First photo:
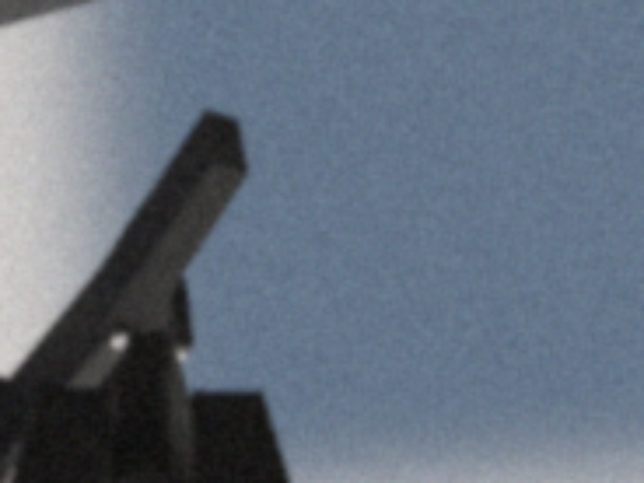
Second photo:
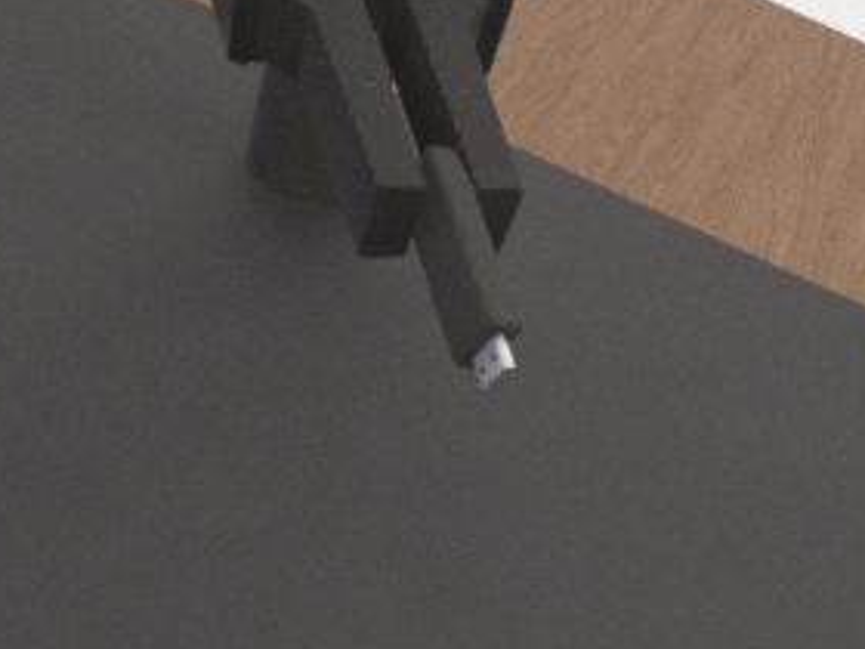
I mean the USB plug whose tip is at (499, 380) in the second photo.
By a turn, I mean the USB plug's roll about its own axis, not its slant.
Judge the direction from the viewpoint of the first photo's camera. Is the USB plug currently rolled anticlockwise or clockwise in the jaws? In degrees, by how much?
anticlockwise, 16°
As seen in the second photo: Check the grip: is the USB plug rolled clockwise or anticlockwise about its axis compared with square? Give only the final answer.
clockwise
